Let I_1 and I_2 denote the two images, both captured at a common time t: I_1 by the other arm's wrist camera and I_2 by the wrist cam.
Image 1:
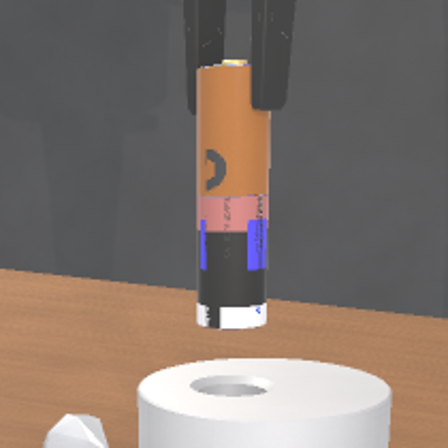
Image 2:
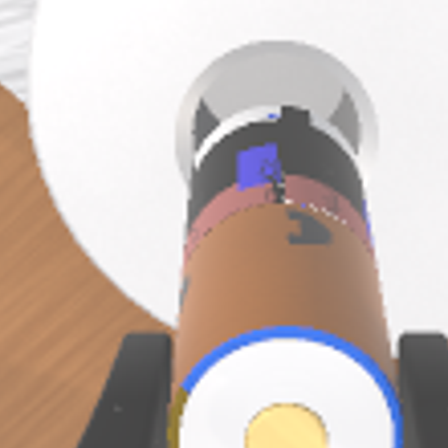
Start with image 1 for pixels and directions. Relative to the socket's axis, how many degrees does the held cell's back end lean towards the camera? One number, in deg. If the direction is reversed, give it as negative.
0

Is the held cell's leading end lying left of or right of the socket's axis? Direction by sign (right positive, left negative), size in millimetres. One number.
0

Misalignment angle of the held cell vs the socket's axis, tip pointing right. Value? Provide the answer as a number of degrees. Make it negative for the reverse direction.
0
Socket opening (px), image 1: (232, 385)
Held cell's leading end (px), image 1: (231, 323)
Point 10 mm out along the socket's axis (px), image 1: (232, 349)
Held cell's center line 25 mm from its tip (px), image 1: (232, 229)
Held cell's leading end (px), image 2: (275, 187)
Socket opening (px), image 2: (276, 140)
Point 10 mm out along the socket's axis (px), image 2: (278, 165)
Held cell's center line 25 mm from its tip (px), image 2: (279, 265)
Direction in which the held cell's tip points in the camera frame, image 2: [-0.02, -0.34, 0.94]
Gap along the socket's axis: 17 mm
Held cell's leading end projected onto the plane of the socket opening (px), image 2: (273, 142)
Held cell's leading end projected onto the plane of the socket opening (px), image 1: (230, 385)
